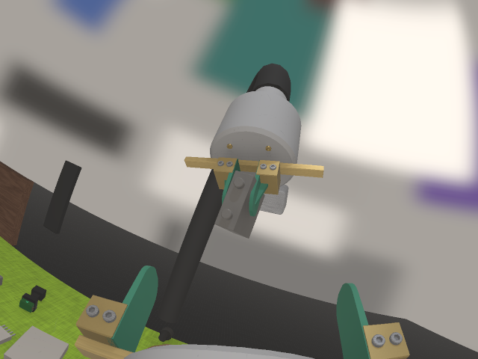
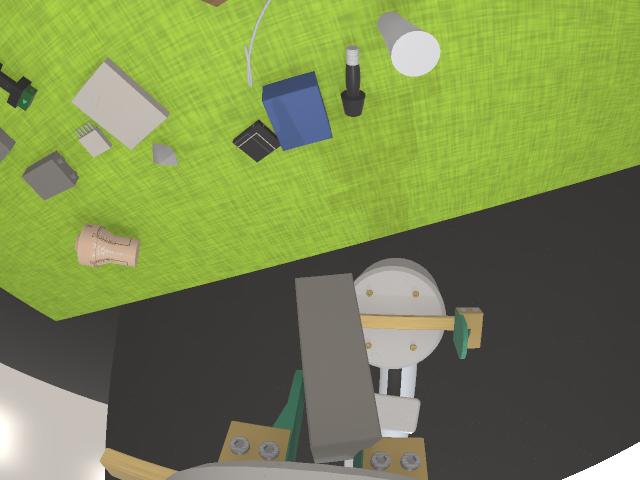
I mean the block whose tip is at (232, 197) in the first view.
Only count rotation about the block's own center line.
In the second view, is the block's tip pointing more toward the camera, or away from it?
away
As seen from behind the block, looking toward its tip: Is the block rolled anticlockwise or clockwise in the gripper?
anticlockwise
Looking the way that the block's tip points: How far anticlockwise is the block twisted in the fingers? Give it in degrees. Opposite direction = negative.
12
